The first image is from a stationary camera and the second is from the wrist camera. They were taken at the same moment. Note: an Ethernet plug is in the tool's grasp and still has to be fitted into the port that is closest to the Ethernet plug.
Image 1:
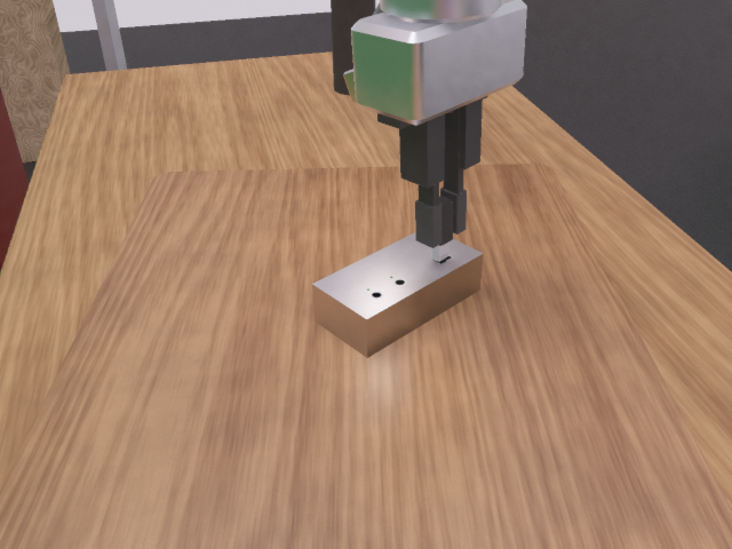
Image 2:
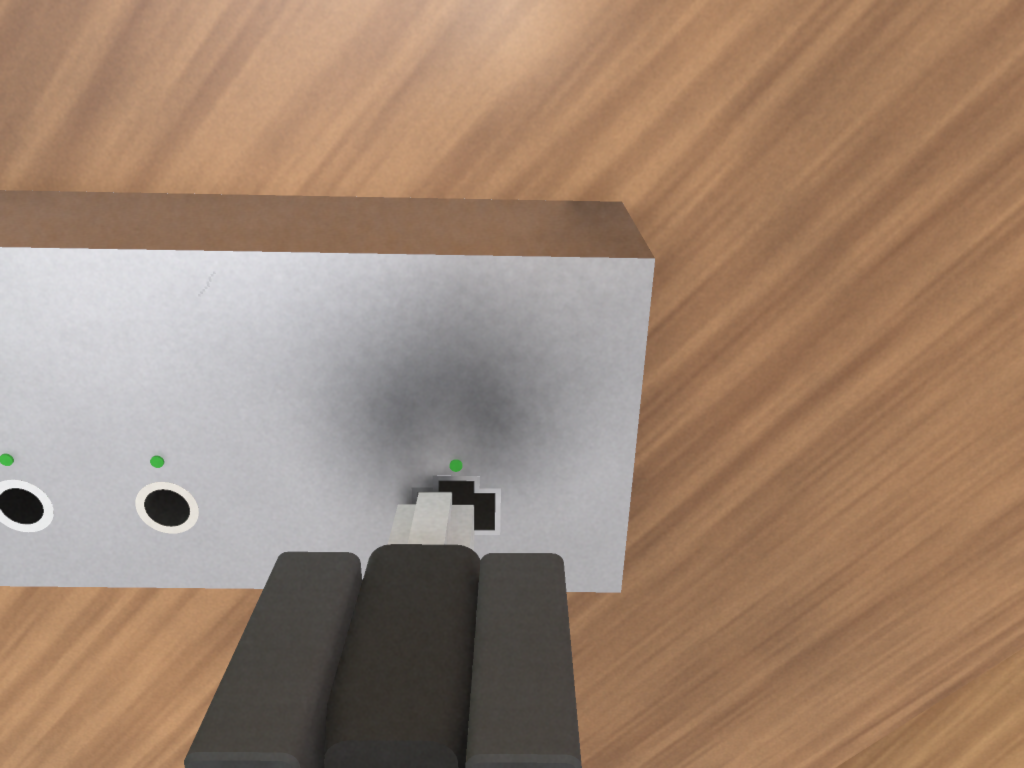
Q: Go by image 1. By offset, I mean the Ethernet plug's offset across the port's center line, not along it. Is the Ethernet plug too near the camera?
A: Yes
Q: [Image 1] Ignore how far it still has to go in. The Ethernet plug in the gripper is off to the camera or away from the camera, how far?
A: To the camera, 2 mm.
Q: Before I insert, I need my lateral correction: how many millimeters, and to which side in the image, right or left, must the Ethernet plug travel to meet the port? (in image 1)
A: 2 mm, right
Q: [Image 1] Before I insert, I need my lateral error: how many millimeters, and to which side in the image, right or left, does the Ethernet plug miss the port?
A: 2 mm, left
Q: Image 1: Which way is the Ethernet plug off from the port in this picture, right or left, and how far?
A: Left, 2 mm
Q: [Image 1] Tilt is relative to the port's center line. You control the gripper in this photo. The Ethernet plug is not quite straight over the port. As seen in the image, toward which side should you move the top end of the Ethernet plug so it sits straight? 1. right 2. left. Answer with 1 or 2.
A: 1
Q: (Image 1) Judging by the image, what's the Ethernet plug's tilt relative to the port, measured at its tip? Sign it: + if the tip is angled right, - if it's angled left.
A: 2.3°
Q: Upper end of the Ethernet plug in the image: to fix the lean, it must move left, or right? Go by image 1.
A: right
